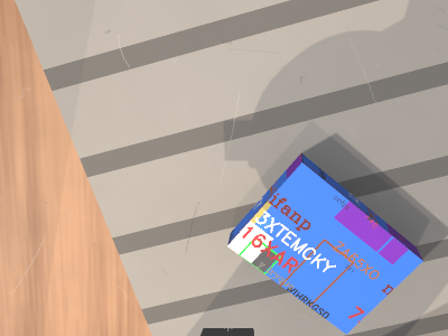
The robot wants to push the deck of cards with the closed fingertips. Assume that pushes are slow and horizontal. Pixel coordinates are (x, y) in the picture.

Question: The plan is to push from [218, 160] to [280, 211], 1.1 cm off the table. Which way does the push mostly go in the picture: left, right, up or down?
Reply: right

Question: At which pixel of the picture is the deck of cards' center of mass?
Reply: [324, 246]

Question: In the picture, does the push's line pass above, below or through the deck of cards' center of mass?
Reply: Through it

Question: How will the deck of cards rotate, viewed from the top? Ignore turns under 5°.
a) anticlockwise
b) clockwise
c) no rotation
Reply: c
